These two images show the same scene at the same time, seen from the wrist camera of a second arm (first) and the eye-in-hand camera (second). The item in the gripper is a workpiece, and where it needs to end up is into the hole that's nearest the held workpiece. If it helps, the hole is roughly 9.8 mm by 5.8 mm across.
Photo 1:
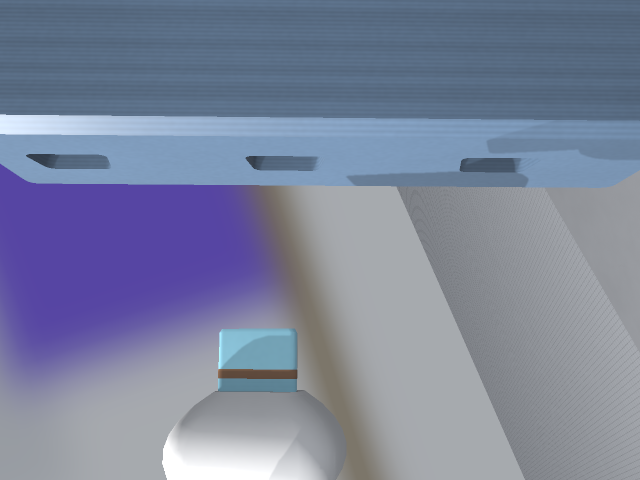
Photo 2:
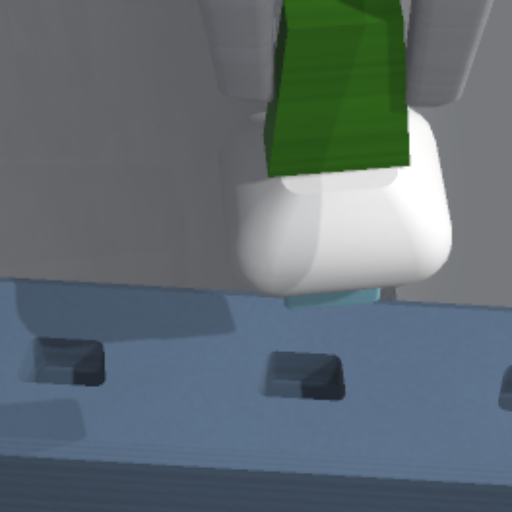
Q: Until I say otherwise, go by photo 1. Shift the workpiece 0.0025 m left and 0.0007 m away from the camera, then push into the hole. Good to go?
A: No. That move goes the wrong way. Turn the workpiece 9.8° clockwise, as seen from its rear end. Move the workpiece 0.0025 m right and 0.0007 m away from the camera. Then push it straight in.
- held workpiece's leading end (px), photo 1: x=262, y=329
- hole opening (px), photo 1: x=285, y=163
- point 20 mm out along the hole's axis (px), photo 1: x=283, y=322
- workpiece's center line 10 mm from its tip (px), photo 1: x=260, y=417
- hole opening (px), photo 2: x=302, y=375
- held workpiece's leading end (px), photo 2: x=329, y=284
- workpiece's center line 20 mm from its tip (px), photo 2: x=336, y=154
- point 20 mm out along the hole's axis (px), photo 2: x=303, y=280
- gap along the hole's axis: 0.0209 m
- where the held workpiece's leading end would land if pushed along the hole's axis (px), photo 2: x=324, y=383
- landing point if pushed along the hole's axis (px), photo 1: x=265, y=161
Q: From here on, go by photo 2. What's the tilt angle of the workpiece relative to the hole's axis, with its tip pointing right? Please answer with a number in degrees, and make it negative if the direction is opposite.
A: 0.0
